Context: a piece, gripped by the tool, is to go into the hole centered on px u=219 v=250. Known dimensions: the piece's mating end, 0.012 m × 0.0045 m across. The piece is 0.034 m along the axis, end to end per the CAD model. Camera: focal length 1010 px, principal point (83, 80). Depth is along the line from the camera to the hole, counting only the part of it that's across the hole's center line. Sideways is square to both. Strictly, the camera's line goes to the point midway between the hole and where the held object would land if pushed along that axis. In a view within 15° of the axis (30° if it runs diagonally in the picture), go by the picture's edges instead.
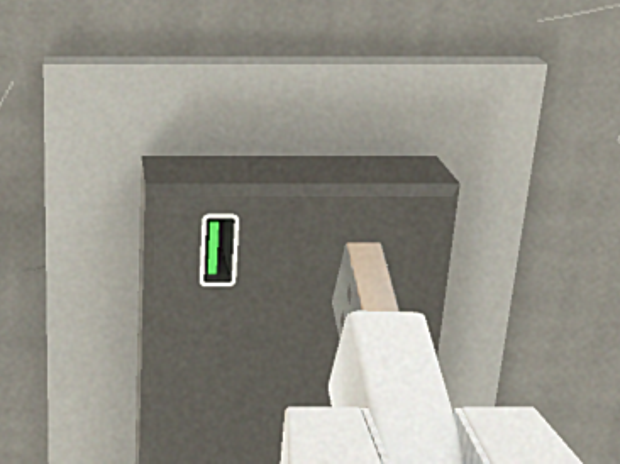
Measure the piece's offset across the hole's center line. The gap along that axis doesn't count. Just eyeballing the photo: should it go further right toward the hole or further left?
It should go further left.

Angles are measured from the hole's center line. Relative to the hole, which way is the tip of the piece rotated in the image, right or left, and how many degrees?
Right, 8.7 degrees

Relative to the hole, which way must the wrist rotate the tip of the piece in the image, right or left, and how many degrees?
Left, 8.7 degrees

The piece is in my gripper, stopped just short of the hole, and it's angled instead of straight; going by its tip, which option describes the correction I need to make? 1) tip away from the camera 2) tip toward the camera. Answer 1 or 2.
1

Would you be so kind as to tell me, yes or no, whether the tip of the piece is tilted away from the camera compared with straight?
No

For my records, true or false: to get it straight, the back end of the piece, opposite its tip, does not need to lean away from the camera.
True

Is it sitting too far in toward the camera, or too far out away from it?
Too far in toward the camera

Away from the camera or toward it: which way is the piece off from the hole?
toward

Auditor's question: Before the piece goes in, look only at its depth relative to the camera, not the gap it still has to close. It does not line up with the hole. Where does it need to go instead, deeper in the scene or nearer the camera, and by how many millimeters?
Deeper in the scene, 11 mm
